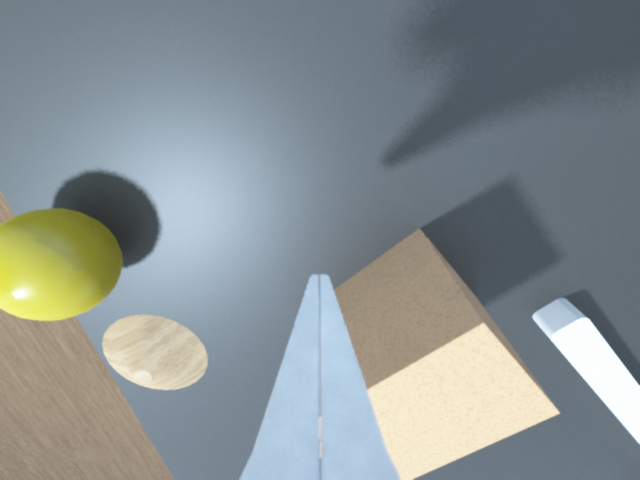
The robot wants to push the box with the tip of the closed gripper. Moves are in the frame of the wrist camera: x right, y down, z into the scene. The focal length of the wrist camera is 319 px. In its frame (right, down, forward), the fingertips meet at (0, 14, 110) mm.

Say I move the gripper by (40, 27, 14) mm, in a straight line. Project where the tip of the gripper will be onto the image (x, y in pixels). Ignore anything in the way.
(422, 344)

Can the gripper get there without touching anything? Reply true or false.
false
